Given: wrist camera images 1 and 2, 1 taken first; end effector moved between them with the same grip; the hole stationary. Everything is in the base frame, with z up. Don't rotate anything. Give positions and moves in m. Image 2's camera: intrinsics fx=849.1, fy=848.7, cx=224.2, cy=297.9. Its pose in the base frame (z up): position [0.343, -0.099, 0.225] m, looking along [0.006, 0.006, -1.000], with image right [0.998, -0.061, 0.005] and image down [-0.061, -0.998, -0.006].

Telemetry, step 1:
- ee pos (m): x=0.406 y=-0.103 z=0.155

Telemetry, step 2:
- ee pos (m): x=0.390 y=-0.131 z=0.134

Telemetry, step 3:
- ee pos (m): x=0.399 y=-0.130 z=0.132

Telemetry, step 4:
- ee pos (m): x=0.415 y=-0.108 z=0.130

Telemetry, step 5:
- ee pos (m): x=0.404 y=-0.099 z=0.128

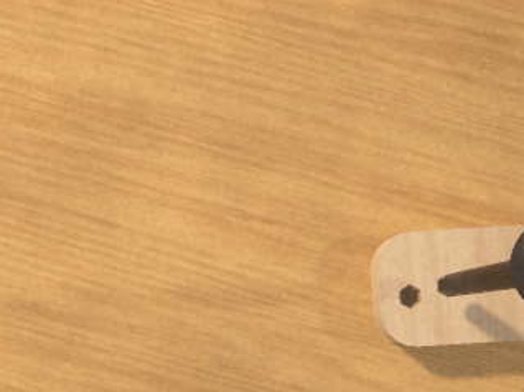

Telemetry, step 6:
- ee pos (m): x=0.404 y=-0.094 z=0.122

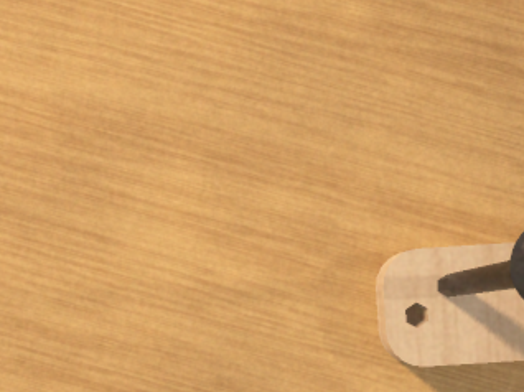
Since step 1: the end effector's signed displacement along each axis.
x=-0.002 y=0.009 z=-0.033
